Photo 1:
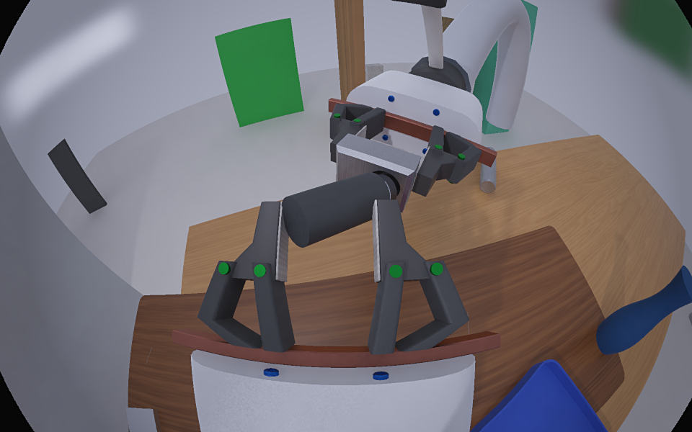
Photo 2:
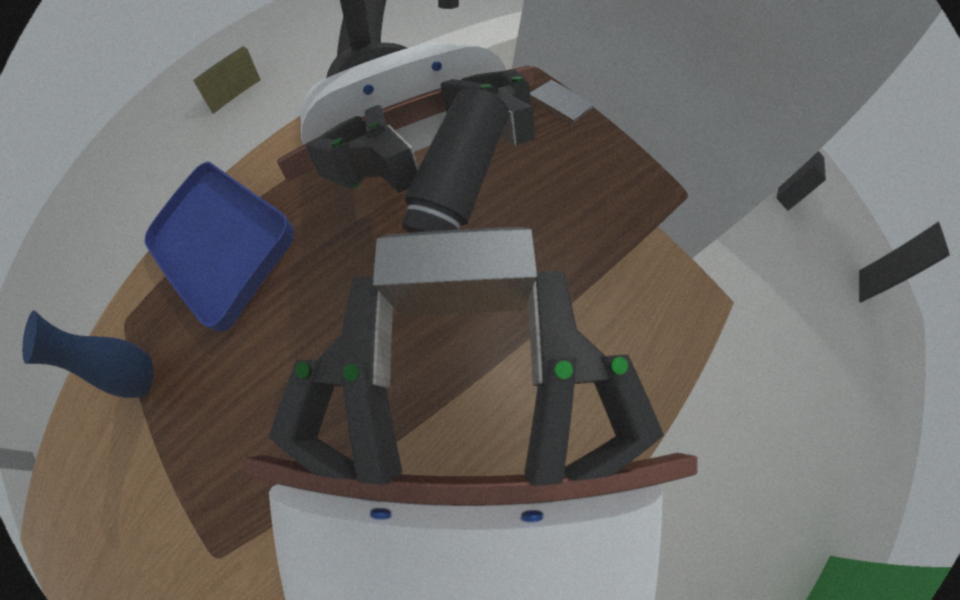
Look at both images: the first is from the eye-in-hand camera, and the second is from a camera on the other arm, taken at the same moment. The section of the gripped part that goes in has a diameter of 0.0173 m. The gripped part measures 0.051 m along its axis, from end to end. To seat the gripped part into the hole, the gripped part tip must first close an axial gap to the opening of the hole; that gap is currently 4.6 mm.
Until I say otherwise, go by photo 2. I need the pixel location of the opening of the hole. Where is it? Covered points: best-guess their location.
(431, 249)

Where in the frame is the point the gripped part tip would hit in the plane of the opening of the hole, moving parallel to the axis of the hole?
(425, 249)

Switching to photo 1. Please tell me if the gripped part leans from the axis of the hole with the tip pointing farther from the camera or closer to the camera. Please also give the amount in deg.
10 deg farther

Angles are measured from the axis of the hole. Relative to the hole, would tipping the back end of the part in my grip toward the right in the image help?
Yes

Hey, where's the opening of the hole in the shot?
(383, 185)

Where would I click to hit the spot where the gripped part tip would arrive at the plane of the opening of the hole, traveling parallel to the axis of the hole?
(386, 185)

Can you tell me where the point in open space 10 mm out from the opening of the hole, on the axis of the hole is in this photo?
(376, 197)

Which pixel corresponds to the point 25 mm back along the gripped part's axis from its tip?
(346, 203)

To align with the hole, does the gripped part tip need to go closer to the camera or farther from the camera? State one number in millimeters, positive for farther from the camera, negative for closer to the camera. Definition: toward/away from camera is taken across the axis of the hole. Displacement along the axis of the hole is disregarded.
1.1

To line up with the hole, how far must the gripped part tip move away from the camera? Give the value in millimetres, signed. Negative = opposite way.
1.1

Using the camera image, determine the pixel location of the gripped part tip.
(383, 190)

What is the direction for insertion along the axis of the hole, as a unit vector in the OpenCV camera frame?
[0.44, -0.67, 0.60]

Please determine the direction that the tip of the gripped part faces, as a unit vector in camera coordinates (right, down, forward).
[0.72, -0.28, 0.63]

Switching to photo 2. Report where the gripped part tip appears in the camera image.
(426, 236)

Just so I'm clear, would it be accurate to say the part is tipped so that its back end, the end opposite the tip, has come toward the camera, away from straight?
Yes

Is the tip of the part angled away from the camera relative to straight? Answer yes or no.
yes
